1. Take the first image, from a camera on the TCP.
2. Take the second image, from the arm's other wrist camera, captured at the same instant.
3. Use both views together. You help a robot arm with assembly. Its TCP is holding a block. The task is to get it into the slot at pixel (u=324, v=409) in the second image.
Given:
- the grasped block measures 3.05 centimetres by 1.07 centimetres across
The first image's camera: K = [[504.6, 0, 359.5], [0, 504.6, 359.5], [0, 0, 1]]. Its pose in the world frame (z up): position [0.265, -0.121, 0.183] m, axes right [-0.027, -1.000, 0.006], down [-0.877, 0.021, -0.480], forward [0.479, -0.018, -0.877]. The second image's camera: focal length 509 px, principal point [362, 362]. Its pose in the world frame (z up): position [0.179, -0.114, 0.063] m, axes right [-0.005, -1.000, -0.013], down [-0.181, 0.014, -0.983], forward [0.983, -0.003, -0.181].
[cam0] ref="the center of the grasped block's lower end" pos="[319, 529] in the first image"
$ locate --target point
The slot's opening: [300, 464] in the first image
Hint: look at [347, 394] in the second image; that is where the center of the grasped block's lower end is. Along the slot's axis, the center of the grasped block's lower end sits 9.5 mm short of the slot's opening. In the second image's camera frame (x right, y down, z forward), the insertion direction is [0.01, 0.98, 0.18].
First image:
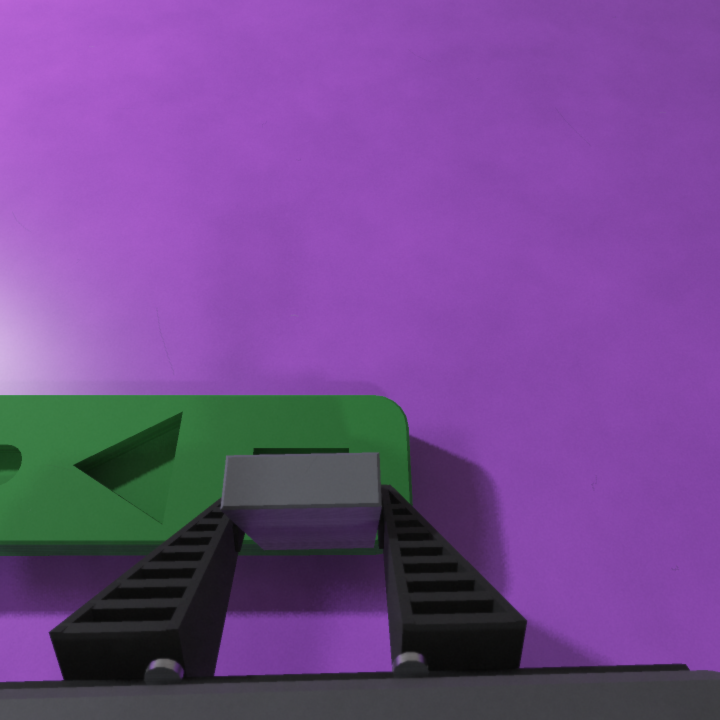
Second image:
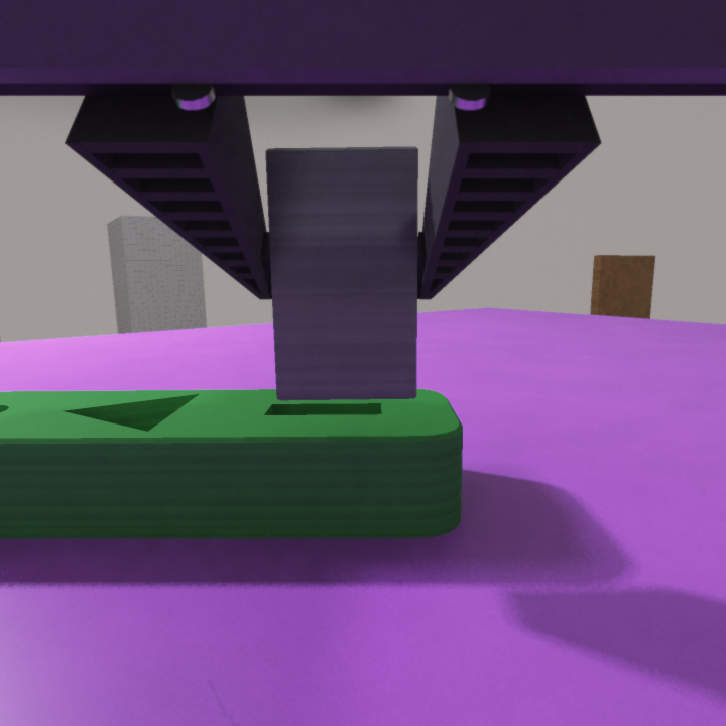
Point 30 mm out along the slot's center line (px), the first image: [289, 431]
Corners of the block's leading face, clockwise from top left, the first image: [268, 513], [370, 511], [371, 545], [266, 548]
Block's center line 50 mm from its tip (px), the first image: [302, 482]
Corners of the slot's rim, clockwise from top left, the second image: [272, 404], [381, 403], [381, 414], [263, 415]
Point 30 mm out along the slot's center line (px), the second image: [321, 299]
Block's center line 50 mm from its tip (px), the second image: [343, 163]
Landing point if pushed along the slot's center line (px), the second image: [348, 434]
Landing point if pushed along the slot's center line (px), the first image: [321, 535]
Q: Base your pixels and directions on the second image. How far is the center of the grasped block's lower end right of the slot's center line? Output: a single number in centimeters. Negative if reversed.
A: +0.57
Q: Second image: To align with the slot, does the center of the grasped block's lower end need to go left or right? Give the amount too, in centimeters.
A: Left, 0.57 cm
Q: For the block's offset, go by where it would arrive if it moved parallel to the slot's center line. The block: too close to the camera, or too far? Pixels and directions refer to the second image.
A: Too close
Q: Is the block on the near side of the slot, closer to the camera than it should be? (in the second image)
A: Yes
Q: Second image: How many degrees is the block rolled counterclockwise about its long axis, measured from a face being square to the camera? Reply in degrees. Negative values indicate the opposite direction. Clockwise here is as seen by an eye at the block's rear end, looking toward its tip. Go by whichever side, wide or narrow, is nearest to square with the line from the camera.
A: -2
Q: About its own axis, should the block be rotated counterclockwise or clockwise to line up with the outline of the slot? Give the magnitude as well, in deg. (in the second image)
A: Clockwise, 1°
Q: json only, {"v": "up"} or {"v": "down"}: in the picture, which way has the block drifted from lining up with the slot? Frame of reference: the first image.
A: {"v": "down"}
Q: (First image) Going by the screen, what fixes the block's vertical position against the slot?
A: Bring it higher
